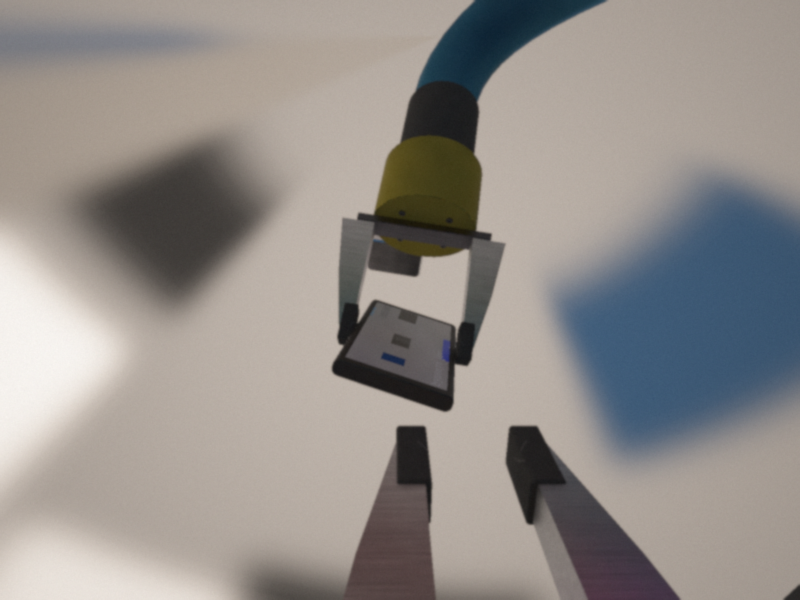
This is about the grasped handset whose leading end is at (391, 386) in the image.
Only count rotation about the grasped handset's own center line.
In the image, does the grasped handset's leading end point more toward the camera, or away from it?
Toward
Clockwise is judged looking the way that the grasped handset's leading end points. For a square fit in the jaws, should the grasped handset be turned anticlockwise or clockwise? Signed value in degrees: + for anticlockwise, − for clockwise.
-8
